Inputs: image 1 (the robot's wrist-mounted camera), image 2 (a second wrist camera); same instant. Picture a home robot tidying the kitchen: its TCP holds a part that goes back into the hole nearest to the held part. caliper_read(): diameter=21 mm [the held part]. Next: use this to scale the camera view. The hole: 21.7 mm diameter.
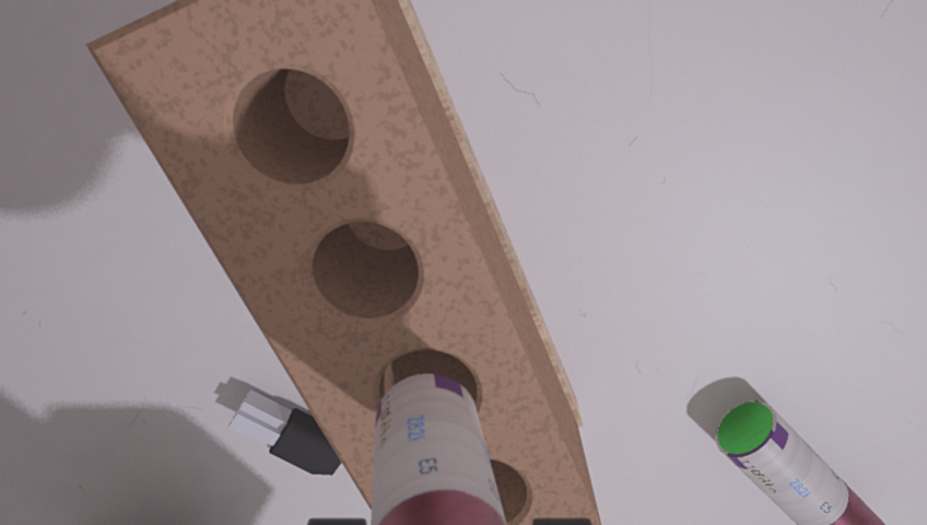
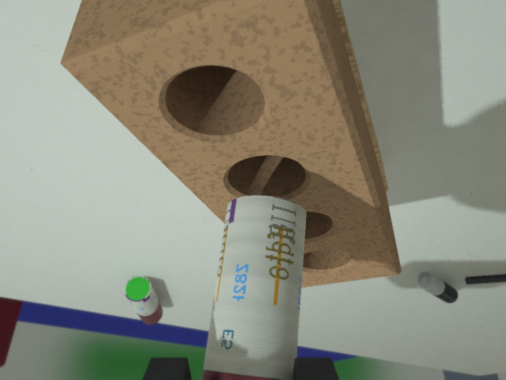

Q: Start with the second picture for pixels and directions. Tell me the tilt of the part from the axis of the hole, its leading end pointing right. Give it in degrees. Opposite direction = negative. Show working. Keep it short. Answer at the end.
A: Leading end at (266, 209)
30 mm back along its center line: (254, 327)
If it were straight, that would be at (269, 325)
The difference has a component of 15.8 px left
At about 4.3 px/mm, that's 15.8 / 4.3 = 3.7 mm
Its tail end leans asin(3.7 / 30) = 7° that way, so its leading end points right
Answer: 7
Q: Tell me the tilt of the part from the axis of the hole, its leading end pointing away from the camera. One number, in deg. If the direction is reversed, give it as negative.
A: -8
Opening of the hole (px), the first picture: (427, 395)
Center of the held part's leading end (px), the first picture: (426, 419)
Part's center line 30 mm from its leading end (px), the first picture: (436, 508)
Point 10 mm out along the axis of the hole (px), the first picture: (425, 423)
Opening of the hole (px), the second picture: (266, 181)
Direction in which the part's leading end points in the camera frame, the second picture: [0.11, -0.91, 0.39]
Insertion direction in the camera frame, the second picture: [0.00, -0.85, 0.53]
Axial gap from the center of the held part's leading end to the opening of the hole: 8.9 mm
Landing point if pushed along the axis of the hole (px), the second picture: (266, 181)
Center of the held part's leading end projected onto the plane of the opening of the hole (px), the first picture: (429, 394)
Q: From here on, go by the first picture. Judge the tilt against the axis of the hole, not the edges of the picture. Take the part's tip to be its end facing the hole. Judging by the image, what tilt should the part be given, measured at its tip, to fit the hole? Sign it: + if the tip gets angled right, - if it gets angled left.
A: 6°
